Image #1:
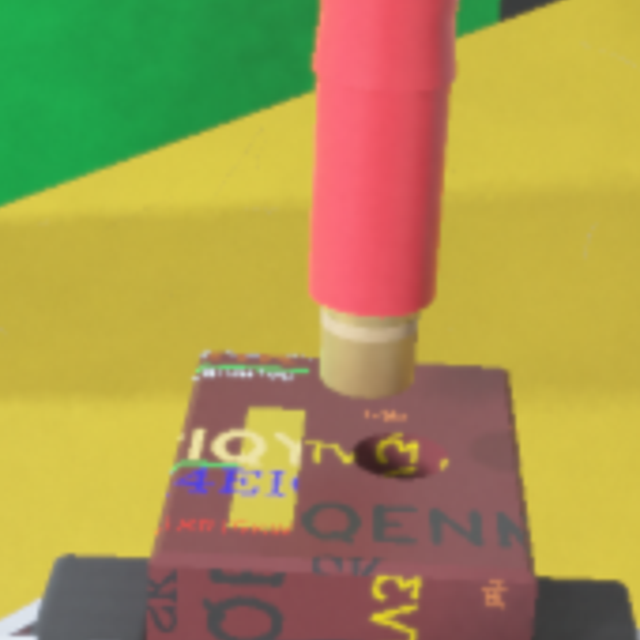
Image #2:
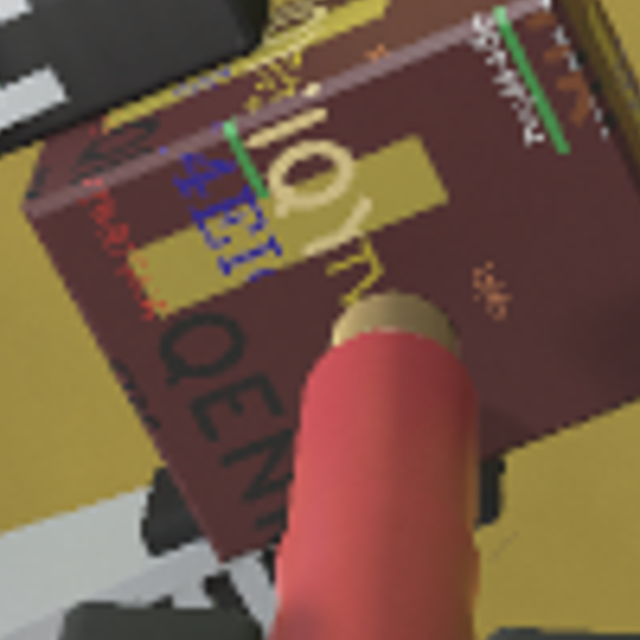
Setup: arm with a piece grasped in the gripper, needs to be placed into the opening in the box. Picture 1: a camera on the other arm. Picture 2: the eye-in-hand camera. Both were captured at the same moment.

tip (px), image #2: (394, 346)
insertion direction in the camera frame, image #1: [-0.07, 0.93, 0.37]
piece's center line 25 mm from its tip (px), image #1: (386, 42)
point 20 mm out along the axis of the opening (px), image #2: (383, 534)
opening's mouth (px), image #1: (399, 455)
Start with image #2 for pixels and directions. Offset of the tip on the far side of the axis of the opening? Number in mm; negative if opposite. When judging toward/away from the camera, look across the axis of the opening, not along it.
-3.0
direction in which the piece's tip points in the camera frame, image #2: [-0.02, -0.38, 0.93]
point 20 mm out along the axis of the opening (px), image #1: (417, 197)
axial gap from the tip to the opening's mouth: 5.5 mm
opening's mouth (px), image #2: (396, 348)
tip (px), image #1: (367, 378)
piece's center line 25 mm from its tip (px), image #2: (376, 595)
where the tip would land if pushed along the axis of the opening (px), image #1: (363, 445)
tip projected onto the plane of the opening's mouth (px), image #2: (397, 300)
